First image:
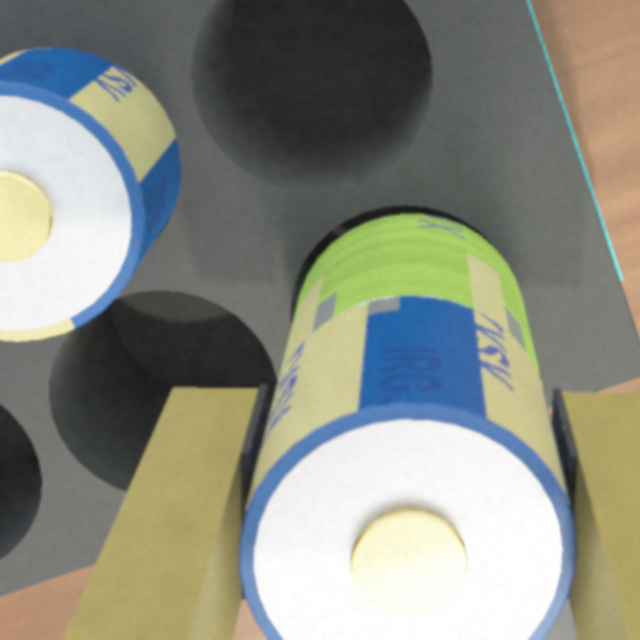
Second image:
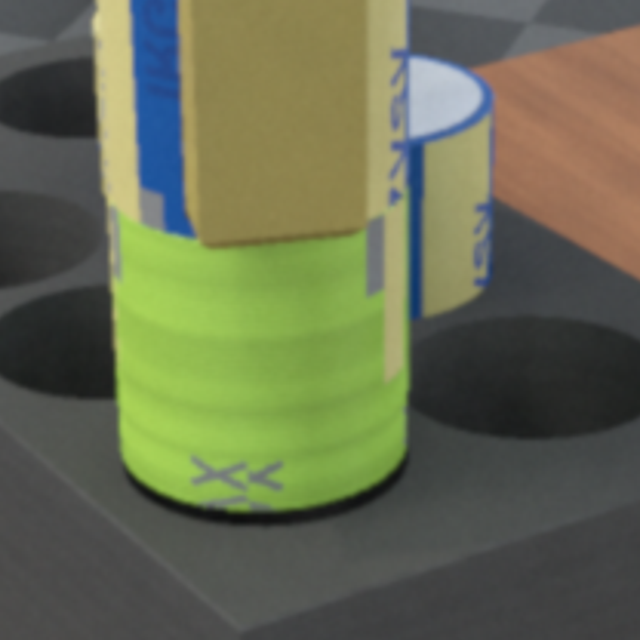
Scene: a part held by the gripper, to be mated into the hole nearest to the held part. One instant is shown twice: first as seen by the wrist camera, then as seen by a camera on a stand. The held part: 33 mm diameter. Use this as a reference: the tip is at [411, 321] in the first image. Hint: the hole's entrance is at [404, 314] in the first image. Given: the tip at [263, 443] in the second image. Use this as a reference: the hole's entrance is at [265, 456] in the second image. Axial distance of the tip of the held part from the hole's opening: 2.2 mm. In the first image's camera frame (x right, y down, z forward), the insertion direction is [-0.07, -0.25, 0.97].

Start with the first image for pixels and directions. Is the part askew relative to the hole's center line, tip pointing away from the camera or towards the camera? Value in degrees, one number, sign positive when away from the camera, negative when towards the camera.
0

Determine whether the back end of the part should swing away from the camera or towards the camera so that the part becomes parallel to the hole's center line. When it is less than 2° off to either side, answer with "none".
none

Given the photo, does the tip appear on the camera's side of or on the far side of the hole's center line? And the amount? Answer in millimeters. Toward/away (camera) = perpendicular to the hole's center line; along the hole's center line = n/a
far side, 0.4 mm

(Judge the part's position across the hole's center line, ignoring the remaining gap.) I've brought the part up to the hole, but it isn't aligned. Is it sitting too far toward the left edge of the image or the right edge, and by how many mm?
The right edge, 0.9 mm
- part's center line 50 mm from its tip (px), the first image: [409, 500]
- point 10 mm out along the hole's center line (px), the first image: [404, 340]
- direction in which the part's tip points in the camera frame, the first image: [-0.07, -0.25, 0.97]
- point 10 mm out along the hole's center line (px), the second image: [263, 379]
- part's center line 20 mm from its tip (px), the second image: [260, 284]
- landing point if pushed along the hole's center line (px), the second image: [264, 460]
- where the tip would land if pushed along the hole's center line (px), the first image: [411, 316]
